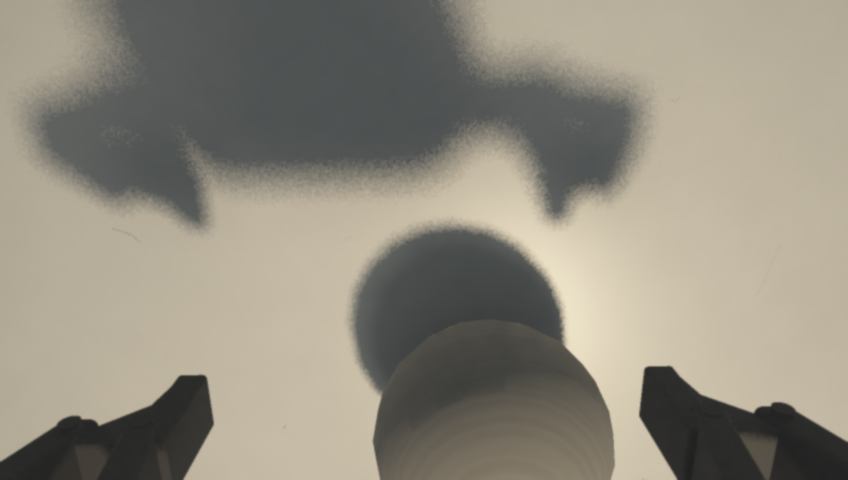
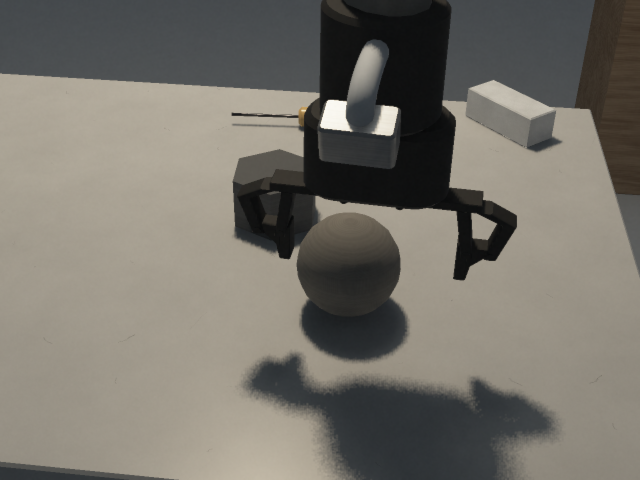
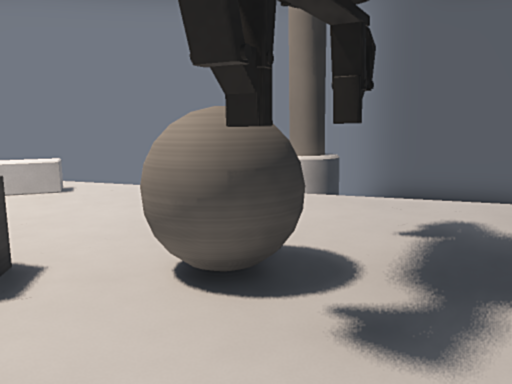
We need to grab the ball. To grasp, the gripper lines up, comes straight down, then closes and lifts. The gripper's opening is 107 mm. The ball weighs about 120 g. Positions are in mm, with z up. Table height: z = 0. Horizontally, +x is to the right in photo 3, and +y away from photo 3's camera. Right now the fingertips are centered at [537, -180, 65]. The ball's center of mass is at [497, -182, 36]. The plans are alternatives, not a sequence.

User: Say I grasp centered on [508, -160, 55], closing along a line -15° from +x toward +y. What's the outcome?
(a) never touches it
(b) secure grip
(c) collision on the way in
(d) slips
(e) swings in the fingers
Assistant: d

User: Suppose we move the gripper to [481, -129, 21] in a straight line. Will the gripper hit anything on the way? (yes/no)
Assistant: yes
